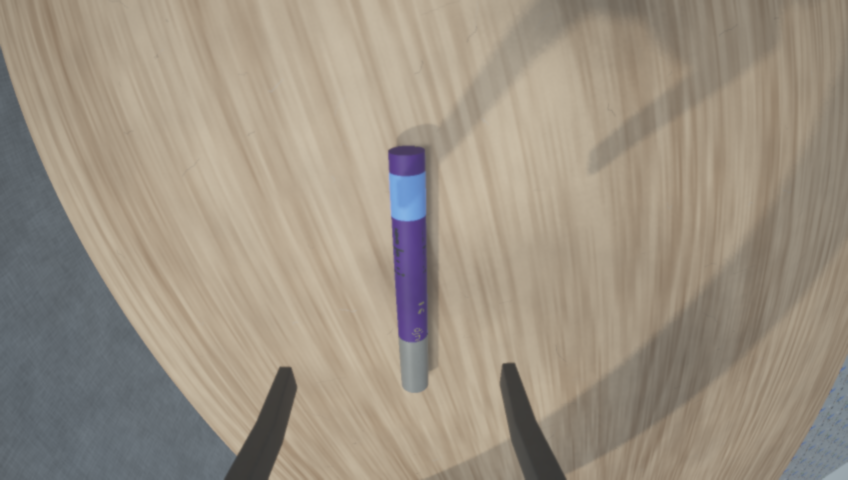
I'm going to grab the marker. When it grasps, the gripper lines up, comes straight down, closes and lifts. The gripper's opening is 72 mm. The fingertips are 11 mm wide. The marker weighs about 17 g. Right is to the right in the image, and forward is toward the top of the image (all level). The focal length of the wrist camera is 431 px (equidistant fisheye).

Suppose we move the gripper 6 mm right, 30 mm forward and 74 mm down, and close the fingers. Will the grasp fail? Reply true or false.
false

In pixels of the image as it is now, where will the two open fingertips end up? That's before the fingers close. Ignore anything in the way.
(333, 212) and (491, 207)

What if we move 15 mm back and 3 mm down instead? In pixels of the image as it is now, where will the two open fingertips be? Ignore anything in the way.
(303, 399) and (494, 396)

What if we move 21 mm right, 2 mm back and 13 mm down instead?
(358, 360) and (549, 352)

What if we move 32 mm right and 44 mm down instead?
(390, 305) and (555, 298)
